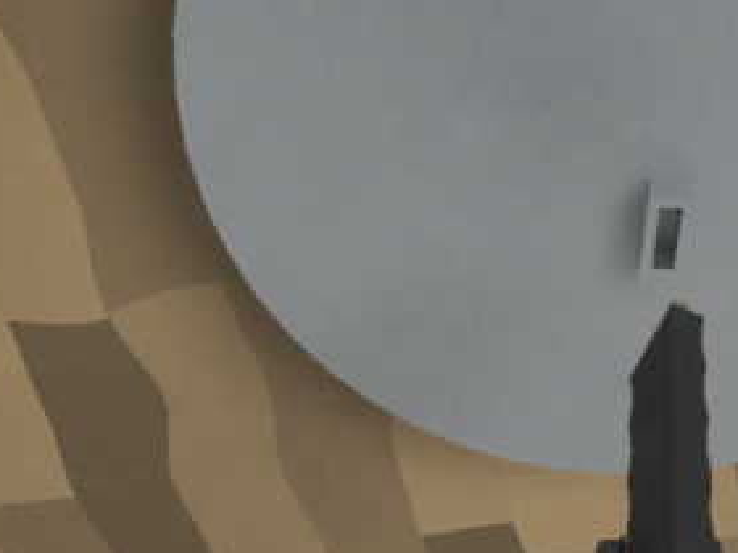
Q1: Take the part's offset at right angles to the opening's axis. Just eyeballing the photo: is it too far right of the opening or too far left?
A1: It's too far left.
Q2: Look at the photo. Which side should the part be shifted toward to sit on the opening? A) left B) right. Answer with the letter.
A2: B
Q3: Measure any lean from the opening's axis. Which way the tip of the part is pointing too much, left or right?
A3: It points too much to the right.
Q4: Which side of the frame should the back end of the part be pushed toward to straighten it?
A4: Right
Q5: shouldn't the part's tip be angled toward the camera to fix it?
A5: yes
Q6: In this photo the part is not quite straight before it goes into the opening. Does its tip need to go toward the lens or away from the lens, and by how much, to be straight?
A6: Toward the lens, 5°
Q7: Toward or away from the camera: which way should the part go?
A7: Away from the camera
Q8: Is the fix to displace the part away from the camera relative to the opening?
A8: Yes
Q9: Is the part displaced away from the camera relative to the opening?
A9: No
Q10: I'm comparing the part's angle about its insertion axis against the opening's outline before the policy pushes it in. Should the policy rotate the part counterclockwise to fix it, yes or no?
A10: Yes.
